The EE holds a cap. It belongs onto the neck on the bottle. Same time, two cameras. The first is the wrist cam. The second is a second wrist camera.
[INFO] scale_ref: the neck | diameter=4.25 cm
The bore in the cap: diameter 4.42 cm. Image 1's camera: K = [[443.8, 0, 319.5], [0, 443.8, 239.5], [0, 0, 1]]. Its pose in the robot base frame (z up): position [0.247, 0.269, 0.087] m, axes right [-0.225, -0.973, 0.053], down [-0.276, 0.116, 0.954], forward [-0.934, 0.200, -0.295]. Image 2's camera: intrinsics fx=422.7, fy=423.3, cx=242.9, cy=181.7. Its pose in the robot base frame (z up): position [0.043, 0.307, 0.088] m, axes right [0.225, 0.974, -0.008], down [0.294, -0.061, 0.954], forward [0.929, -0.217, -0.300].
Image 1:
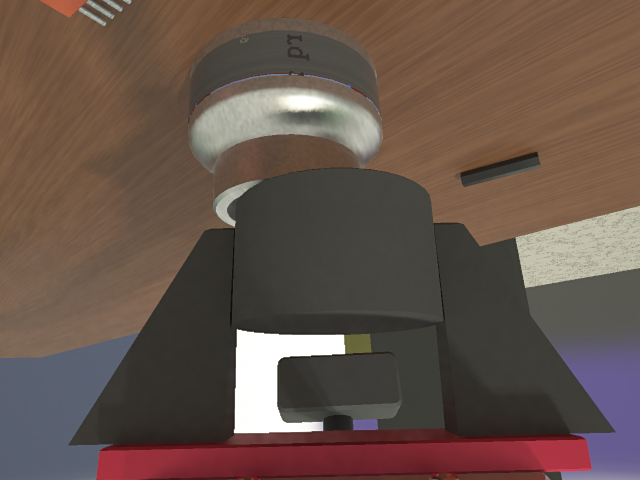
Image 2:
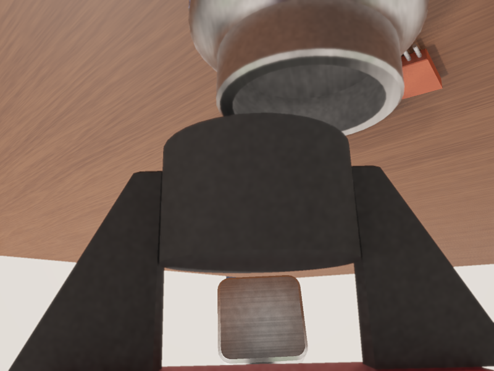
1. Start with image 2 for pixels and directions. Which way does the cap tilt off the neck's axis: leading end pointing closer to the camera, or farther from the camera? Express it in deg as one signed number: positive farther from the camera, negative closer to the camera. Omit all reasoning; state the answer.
-0.3

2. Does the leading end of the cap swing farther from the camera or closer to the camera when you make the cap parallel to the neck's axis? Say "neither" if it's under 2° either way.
neither

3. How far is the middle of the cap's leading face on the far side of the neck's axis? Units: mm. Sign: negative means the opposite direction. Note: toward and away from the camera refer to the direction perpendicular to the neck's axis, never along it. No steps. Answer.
13.7

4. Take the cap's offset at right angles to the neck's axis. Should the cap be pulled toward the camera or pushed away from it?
pulled
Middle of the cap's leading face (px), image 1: (332, 210)
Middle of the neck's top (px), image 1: (289, 211)
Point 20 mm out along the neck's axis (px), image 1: (291, 280)
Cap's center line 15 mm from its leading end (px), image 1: (334, 268)
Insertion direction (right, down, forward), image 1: [-0.05, -0.95, 0.29]
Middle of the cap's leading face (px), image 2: (255, 153)
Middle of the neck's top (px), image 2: (307, 106)
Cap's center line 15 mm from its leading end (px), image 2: (257, 209)
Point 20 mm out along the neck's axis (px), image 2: (311, 189)
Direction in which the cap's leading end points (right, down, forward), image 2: [-0.02, -0.95, 0.30]
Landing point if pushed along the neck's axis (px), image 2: (255, 132)
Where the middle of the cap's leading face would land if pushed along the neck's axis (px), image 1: (331, 188)
